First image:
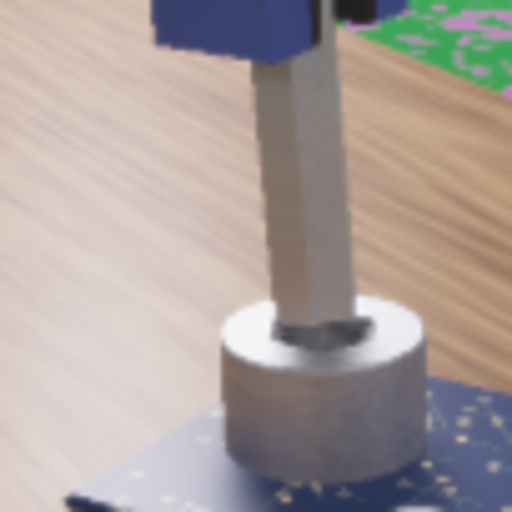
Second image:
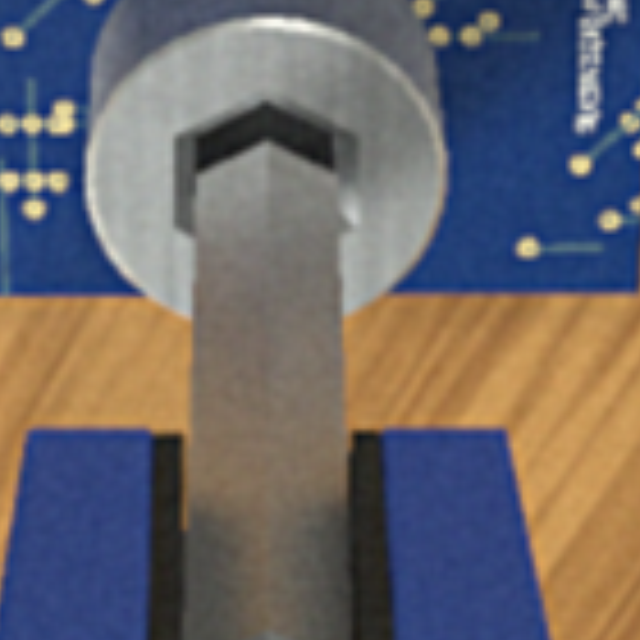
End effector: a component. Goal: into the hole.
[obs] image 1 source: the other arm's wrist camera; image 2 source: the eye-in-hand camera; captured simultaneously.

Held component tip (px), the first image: [316, 316]
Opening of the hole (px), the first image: [322, 329]
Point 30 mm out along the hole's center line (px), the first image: [317, 52]
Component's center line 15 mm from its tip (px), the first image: [304, 179]
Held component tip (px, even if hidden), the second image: [267, 204]
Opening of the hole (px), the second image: [266, 182]
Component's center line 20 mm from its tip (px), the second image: [267, 405]
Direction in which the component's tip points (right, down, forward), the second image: [0.01, -0.54, 0.84]
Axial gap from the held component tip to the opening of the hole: 1.4 mm
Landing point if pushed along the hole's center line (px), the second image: [266, 193]
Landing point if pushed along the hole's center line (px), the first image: [316, 328]

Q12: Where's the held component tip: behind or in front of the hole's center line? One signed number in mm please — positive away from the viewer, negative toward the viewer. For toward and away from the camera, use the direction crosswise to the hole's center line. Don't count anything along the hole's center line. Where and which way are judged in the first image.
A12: 0.4

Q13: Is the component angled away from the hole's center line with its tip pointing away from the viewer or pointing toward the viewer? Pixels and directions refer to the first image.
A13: Toward

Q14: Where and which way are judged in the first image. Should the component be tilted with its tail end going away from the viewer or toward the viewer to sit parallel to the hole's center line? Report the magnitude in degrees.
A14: 3° toward

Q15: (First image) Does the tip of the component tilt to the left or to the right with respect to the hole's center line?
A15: Right

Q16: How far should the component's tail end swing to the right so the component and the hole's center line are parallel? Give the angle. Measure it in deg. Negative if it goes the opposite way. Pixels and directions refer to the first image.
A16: 4
